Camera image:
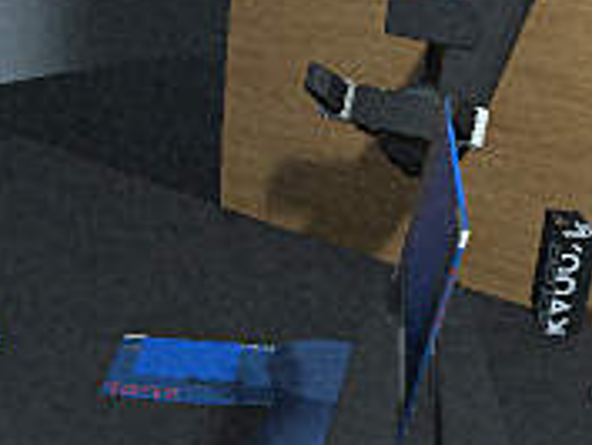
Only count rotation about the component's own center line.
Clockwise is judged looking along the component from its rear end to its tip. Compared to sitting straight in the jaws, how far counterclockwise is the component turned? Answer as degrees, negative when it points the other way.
-14.7
